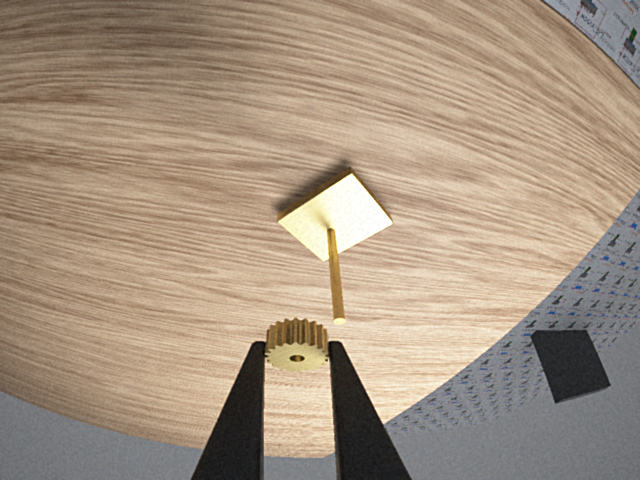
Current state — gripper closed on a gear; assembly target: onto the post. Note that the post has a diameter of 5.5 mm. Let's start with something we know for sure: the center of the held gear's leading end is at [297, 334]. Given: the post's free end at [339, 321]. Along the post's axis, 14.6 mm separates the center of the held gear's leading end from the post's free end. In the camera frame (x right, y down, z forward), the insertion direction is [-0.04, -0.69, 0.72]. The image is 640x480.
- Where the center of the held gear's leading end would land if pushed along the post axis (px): [297, 305]
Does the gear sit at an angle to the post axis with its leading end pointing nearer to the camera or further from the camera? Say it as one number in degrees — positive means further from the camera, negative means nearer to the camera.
2
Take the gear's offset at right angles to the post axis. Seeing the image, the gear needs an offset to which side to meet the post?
The right
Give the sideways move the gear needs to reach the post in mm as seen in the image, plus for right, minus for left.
+18.3 mm
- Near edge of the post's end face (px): [339, 318]
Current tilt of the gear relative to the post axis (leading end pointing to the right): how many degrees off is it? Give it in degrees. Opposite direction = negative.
0
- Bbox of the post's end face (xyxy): [333, 318, 345, 324]
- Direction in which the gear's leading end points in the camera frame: [-0.03, -0.67, 0.74]
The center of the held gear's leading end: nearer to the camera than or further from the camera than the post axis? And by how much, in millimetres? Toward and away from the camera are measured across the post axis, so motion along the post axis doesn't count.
14.8 mm nearer
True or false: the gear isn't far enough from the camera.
True
